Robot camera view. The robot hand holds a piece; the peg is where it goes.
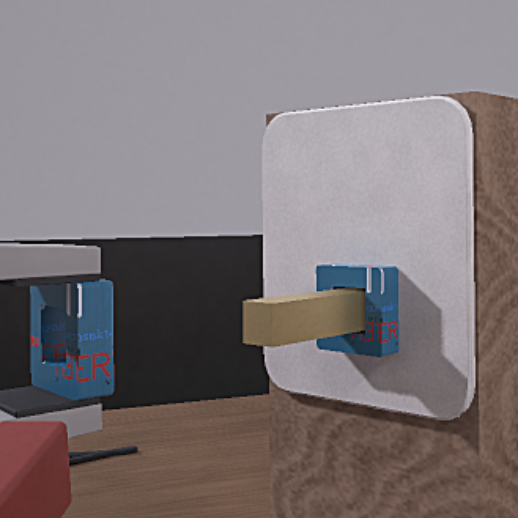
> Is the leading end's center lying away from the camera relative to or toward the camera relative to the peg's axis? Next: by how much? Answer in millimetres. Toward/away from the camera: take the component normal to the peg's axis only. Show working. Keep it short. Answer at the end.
Leading end at (88,332), peg at (257,323)
Gap along the axis ≈ 36.7 mm
Pushed straight on, it lands at (225,313)
Its miss has a component of 30.9 px away from the camera
Scale that way ≈ 2.8 px/mm
Offset = 30.9 / 2.8 = 11.0 mm
So: away, 11.0 mm

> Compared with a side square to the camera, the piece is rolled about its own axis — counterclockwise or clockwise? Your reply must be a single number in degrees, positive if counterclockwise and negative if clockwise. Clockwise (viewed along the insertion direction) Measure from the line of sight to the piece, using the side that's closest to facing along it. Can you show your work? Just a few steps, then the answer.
Across its leading end, its midline runs from (87,277) to (88,387)
Square to the camera, that would run from (84,277) to (92,387)
So it's rolled about 9° clockwise
So: -9

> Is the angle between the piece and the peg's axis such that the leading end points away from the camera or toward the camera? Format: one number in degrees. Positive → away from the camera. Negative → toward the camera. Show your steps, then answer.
If it were straight, the piece would be seen about 59° from end-on
It's seen about 65° from end-on
Its tail end leans 65 - 59 = 6° away from the camera, so its leading end points toward the camera
So: -6

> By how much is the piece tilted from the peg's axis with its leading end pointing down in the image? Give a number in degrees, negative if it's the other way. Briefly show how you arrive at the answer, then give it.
Leading end at (88,332)
10 mm back along its center line: (40,337)
If it were straight, that would be at (42,338)
The difference has a component of 0.9 px up in the image
At about 5.04 px/mm, that's 0.9 / 5.04 = 0.2 mm
Its tail end leans asin(0.2 / 10) = 1° that way, so its leading end points down in the image
So: 1

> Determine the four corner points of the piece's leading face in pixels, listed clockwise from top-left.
(64,274), (113,280), (114,395), (65,379)

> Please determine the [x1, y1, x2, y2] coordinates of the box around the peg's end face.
[242, 300, 272, 347]

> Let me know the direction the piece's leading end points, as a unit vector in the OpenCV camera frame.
[0.71, -0.01, 0.70]

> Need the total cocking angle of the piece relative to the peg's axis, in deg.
7°
